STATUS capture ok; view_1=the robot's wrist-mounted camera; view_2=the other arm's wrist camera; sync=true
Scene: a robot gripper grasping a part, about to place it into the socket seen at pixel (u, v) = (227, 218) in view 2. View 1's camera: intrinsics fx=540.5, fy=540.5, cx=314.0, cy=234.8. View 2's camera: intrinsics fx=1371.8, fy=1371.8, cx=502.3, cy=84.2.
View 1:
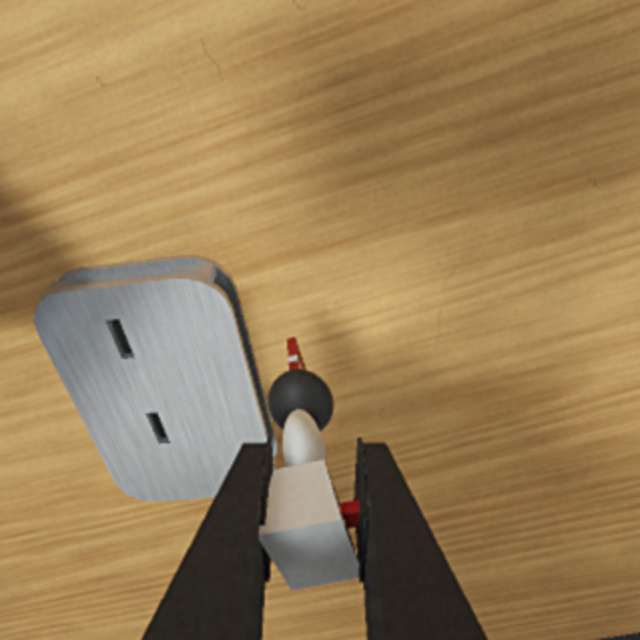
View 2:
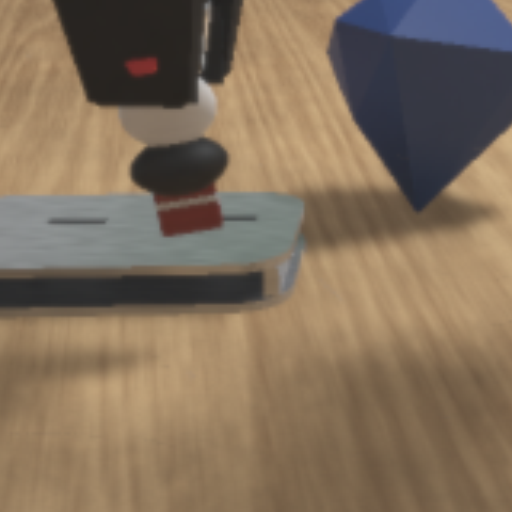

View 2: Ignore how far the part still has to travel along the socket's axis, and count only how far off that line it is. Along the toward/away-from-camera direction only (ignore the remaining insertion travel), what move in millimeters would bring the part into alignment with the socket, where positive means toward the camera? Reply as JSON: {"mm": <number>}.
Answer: {"mm": -42.9}

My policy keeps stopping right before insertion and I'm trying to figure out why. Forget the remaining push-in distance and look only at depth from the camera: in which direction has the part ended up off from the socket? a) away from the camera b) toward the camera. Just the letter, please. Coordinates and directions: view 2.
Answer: b

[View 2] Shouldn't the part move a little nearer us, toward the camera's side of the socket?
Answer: No

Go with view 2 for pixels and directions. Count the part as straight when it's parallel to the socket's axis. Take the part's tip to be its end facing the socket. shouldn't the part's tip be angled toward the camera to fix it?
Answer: yes

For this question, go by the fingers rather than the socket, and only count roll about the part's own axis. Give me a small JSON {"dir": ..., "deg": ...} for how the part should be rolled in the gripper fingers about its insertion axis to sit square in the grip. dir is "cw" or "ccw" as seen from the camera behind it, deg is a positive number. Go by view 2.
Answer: {"dir": "cw", "deg": 12}

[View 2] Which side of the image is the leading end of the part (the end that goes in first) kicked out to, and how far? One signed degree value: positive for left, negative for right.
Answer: -8°

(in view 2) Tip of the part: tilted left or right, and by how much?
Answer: Right by 8°

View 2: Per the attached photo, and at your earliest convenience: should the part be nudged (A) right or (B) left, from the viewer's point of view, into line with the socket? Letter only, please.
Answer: A
